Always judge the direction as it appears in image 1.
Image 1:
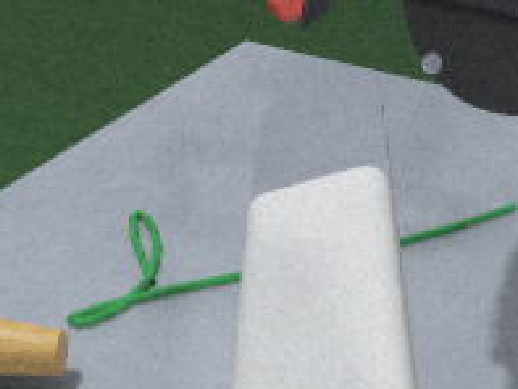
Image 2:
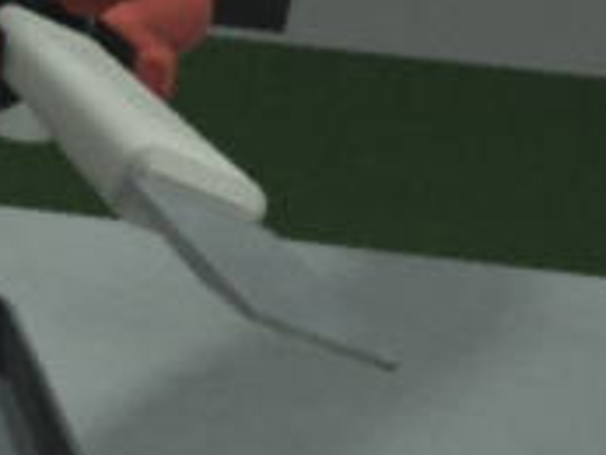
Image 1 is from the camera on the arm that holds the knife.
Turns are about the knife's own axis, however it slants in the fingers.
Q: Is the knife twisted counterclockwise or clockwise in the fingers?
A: Counterclockwise
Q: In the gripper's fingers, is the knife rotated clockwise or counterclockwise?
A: Counterclockwise
